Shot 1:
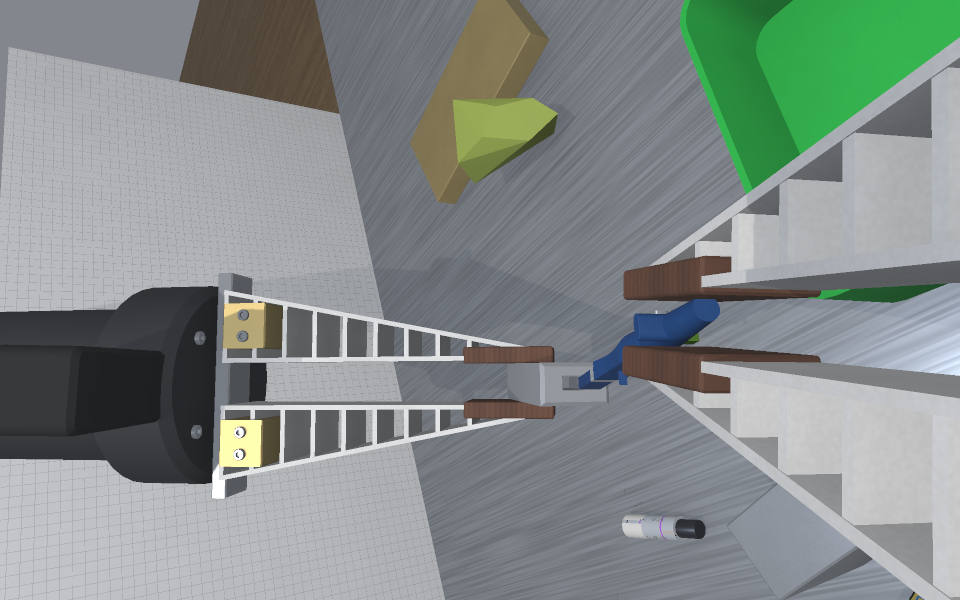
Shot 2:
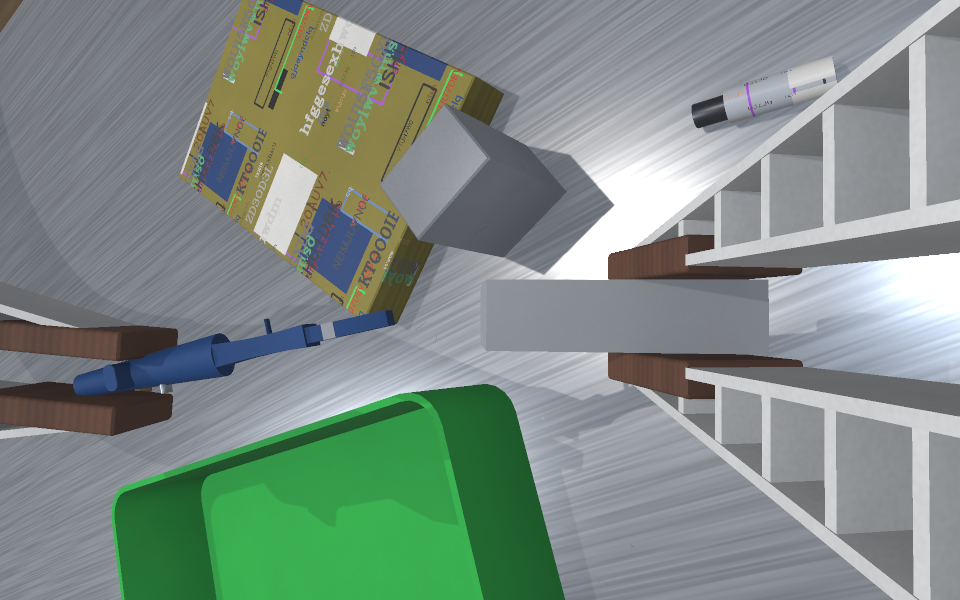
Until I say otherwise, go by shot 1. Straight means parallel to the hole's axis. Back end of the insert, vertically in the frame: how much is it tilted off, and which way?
12.6°, up
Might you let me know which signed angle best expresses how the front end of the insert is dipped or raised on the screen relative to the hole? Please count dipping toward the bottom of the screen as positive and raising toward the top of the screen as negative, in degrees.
+12.6°
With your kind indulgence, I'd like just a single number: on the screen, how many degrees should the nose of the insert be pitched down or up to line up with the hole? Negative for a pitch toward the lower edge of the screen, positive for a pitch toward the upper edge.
+12.6°
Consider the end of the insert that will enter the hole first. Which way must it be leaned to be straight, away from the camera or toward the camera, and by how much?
Toward the camera, 1.6°
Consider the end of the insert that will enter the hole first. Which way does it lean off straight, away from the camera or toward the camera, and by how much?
Away from the camera, 1.6°
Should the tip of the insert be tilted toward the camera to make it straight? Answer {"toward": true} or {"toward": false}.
{"toward": true}
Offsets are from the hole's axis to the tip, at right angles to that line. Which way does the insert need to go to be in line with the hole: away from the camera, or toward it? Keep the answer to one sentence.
It needs to go away from the camera.
